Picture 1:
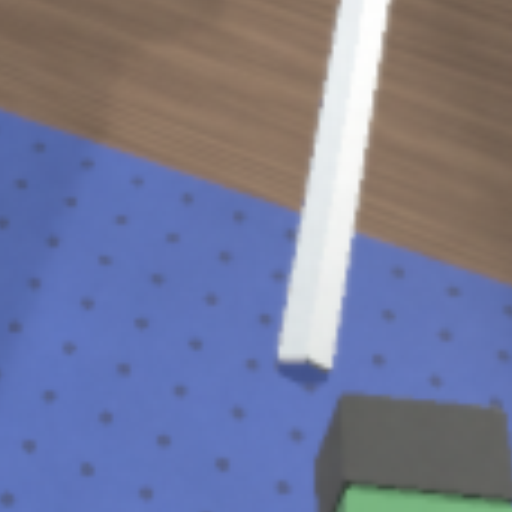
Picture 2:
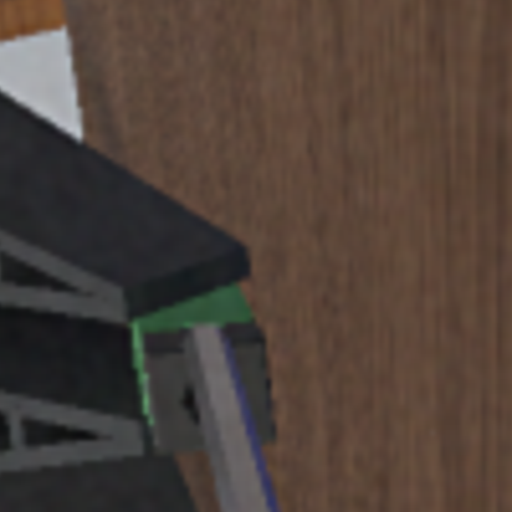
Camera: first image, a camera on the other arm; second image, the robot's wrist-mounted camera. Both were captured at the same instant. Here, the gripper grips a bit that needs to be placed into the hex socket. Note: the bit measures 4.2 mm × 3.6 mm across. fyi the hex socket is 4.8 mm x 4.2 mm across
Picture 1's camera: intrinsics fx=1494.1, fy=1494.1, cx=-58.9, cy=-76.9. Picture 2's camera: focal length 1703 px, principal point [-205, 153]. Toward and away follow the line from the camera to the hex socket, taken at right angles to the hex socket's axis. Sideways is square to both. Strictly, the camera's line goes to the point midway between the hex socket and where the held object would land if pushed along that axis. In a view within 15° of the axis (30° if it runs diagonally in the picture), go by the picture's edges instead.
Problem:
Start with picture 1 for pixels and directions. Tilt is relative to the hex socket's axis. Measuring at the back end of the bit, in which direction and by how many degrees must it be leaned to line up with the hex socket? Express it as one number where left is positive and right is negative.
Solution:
+10°
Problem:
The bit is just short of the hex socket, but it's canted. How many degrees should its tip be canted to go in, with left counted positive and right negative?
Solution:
-10°
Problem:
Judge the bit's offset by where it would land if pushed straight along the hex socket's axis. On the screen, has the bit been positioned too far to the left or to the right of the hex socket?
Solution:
It has been positioned too far to the left.
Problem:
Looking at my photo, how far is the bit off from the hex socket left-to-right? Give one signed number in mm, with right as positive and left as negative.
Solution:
-6.6 mm
